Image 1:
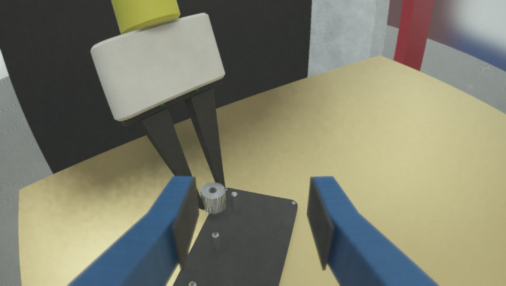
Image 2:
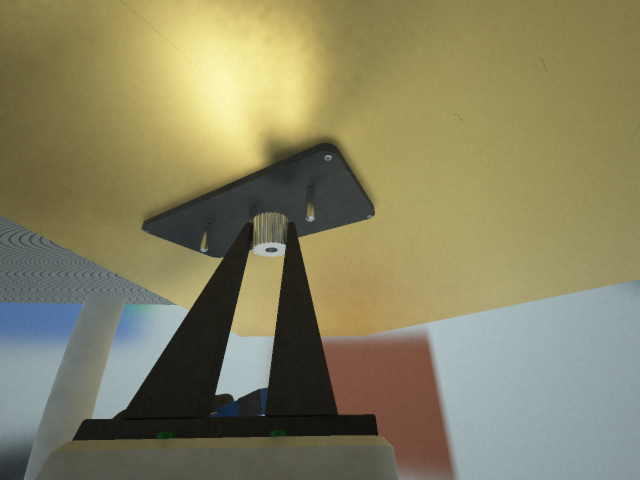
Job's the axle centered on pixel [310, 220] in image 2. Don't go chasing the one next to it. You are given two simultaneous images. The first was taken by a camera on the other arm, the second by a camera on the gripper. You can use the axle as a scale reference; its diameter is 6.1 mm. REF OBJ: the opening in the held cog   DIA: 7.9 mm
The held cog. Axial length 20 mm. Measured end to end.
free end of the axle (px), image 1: [234, 193]
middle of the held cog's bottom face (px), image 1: [213, 205]
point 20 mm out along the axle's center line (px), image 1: [232, 179]
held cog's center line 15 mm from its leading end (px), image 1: [213, 194]
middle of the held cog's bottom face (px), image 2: [271, 221]
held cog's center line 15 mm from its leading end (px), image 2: [271, 242]
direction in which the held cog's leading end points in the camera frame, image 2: [-0.09, -0.90, 0.42]
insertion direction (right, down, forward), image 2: [-0.02, -0.91, 0.43]
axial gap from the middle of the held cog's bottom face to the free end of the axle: 1 mm
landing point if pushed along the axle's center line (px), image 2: [271, 220]
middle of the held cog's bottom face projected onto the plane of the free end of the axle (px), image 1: [214, 206]
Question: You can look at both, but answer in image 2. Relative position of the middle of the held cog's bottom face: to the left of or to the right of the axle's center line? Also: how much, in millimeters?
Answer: 26 mm left
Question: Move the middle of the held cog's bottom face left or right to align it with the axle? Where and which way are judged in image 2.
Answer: right
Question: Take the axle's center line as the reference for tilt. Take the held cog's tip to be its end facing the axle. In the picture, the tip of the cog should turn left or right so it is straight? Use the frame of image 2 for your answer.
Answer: right
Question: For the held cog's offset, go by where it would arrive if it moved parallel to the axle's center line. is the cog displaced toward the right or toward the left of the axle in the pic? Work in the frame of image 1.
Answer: toward the left
